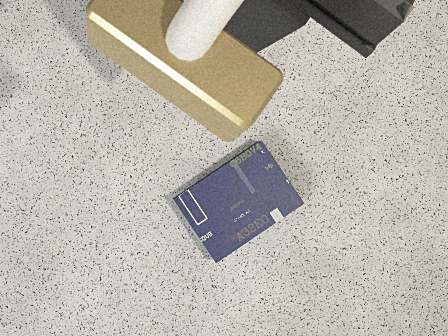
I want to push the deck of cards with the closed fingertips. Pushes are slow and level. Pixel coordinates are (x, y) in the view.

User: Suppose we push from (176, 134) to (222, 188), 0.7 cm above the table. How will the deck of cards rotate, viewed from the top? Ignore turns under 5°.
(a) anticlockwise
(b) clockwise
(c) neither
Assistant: c
